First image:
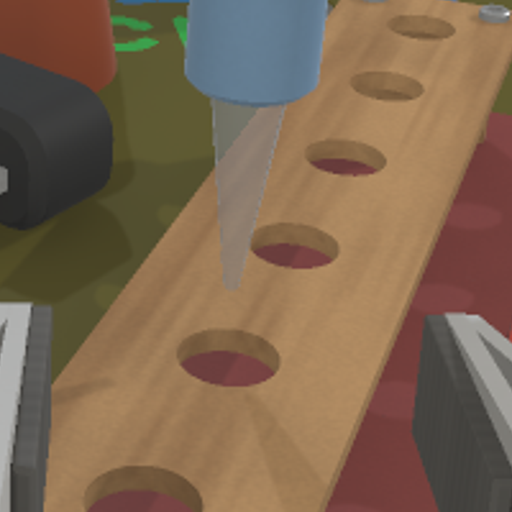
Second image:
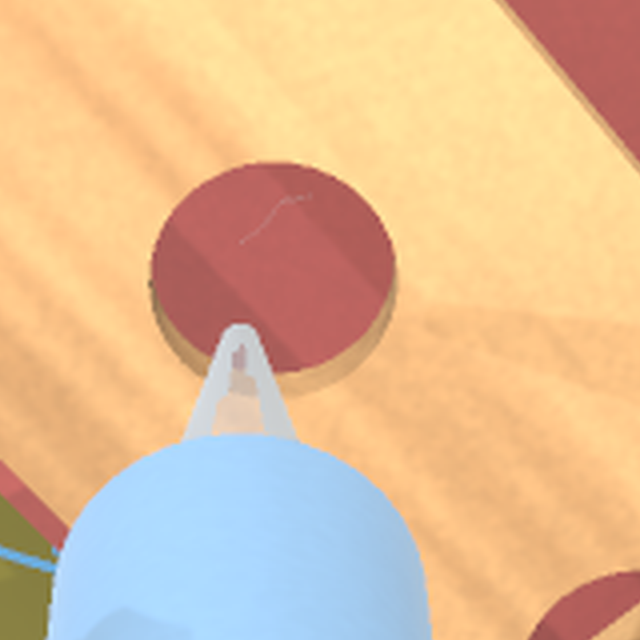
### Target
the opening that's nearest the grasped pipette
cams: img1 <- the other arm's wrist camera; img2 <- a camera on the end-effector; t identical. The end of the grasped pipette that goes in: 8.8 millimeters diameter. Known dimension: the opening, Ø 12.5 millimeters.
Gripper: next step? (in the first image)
Shift the grasped pipette 2 mm nearer to the camera. Then push it straight in.
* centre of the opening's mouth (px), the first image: (228, 356)
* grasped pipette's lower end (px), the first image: (231, 286)
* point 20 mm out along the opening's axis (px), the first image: (242, 210)
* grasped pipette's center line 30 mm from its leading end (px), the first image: (253, 50)
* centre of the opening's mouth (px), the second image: (273, 283)
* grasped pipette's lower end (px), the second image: (240, 341)
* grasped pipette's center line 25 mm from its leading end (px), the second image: (240, 581)
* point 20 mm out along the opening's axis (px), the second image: (277, 449)
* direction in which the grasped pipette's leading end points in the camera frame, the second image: [0.00, -0.54, 0.84]
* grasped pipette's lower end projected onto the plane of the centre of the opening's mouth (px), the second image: (240, 273)
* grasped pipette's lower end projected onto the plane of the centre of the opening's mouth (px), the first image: (225, 348)
